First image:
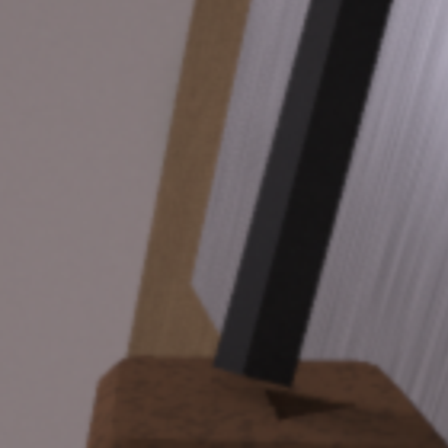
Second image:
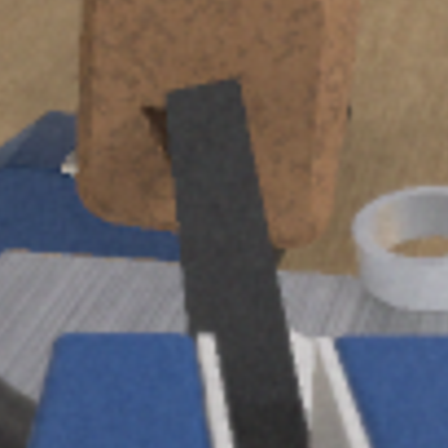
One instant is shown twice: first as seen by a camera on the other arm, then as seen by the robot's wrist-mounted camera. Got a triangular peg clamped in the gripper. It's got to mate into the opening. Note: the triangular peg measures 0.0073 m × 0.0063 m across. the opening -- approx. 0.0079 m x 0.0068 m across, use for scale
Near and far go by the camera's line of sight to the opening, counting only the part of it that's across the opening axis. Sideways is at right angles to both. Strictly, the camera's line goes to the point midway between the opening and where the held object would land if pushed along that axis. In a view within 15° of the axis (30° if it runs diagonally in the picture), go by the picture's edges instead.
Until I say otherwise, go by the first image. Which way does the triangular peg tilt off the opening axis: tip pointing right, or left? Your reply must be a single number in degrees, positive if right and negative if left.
-12
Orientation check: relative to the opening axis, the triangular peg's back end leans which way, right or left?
right
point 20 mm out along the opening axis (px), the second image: [134, 217]
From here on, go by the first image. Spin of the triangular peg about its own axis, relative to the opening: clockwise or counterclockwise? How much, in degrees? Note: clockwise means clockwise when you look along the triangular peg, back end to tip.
14° counterclockwise
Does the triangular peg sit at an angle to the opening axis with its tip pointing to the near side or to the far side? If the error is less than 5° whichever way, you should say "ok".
near side
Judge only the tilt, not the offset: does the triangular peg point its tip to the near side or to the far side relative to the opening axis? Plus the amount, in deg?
17° to the near side
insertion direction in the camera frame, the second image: [0.26, -0.23, 0.94]
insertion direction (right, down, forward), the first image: [-0.02, 0.98, 0.20]
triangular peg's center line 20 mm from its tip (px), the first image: [306, 155]
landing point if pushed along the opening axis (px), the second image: [207, 97]
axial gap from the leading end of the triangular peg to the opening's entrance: 1.3 mm
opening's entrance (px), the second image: [177, 133]
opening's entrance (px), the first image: [299, 403]
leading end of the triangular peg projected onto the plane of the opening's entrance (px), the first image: [247, 391]
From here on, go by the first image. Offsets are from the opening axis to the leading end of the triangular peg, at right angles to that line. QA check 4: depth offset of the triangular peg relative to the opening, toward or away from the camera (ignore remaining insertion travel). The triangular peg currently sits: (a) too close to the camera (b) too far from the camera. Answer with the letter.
b
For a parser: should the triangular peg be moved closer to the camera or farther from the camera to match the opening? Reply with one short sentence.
It should be moved closer to the camera.
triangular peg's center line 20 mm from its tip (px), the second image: [226, 239]
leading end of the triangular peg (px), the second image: [205, 102]
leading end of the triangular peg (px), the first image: [248, 377]
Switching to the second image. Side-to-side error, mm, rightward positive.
1.0 mm
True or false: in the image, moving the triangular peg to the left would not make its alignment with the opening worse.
True
